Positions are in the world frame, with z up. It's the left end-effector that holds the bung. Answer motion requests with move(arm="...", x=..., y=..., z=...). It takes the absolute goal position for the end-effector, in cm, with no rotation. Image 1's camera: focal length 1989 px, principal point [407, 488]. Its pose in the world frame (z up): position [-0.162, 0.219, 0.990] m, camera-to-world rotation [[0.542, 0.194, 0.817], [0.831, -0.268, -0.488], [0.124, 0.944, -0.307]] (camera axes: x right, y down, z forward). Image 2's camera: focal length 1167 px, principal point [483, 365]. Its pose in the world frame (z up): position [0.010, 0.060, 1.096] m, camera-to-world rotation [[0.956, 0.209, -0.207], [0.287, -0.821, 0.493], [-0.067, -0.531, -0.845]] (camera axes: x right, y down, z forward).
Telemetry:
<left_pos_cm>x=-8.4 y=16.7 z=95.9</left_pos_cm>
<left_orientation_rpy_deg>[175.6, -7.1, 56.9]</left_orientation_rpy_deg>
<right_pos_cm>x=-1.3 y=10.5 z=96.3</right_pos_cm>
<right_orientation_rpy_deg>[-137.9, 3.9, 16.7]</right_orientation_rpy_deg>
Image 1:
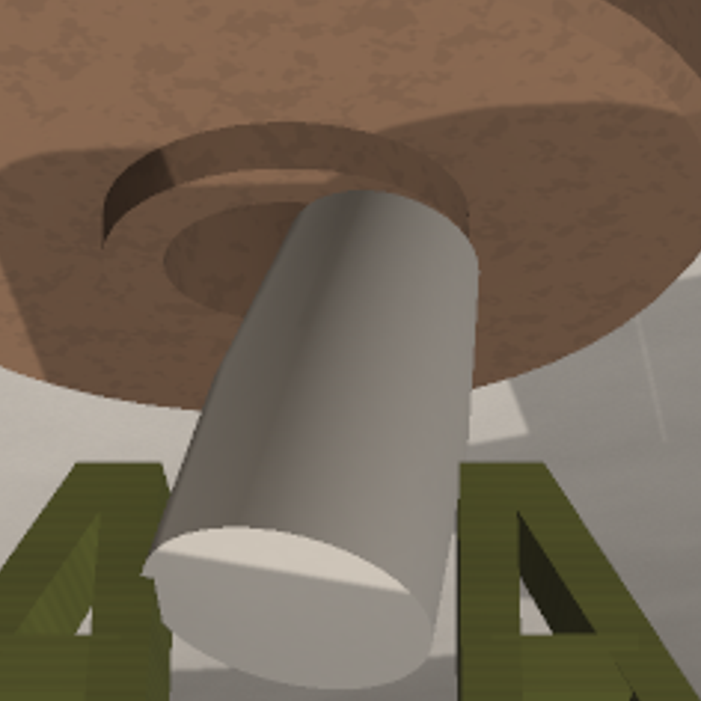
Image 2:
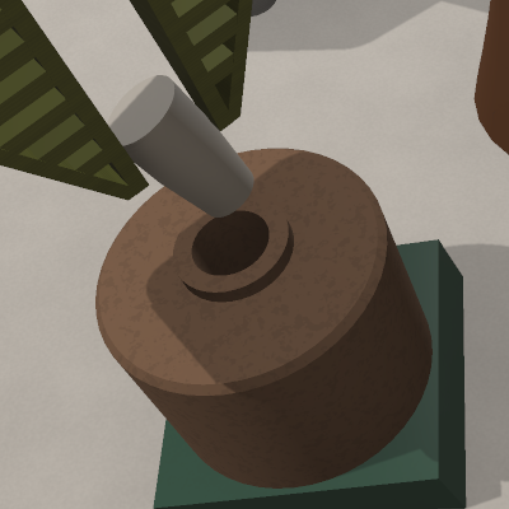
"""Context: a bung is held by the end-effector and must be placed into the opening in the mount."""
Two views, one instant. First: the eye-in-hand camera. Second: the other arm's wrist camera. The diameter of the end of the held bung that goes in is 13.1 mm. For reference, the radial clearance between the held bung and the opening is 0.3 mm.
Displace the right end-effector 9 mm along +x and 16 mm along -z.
move(arm="right", x=-0.4, y=10.5, z=94.7)
